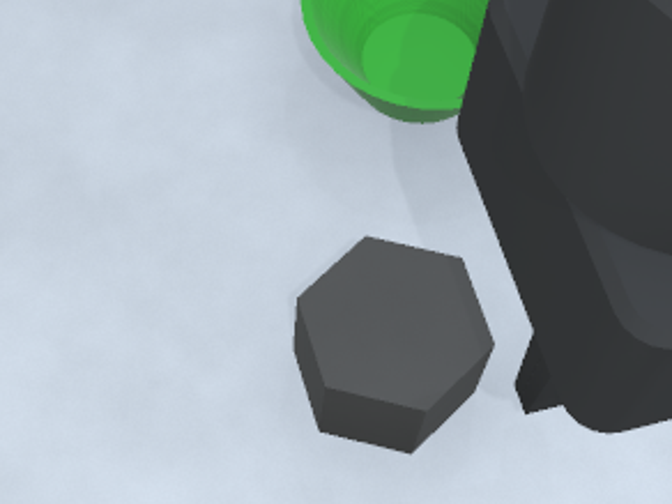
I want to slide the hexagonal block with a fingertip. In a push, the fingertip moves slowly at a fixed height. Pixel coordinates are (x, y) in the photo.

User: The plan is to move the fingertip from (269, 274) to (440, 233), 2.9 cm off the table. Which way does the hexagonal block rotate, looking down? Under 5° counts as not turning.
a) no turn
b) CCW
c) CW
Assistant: c
